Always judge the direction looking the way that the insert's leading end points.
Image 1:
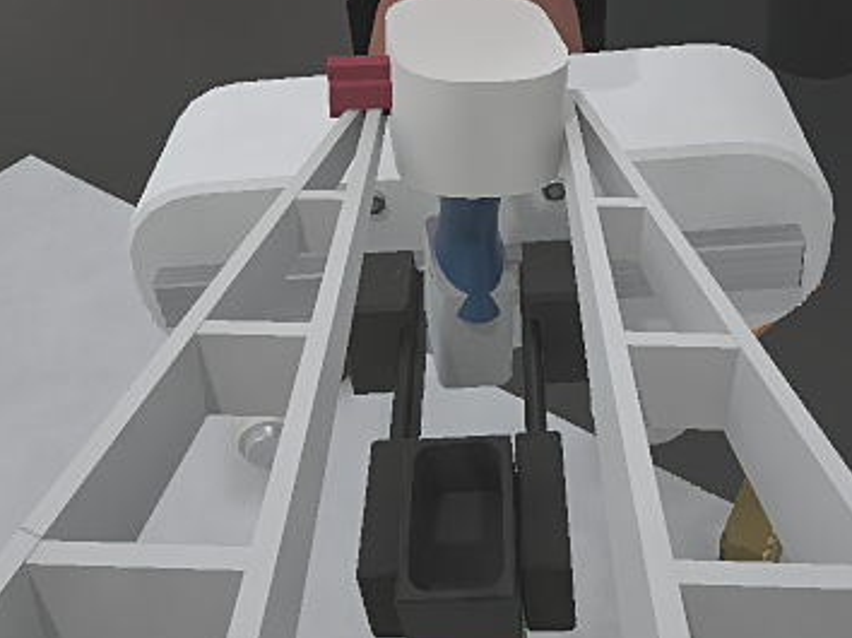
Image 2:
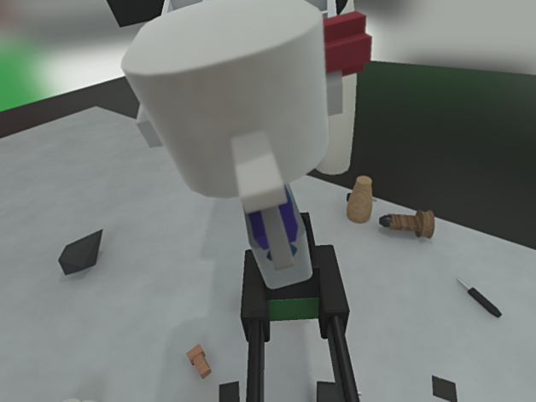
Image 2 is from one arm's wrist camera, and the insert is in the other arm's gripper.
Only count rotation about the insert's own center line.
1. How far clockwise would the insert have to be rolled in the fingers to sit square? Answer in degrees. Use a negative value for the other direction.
9
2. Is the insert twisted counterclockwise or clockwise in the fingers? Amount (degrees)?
9 degrees counterclockwise
